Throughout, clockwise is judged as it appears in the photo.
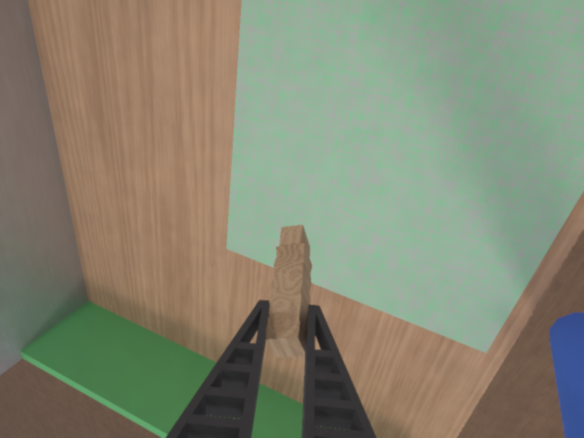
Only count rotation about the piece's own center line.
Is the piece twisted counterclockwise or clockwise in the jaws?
Counterclockwise
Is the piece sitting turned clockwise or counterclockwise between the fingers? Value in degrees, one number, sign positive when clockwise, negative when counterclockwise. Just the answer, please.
-17
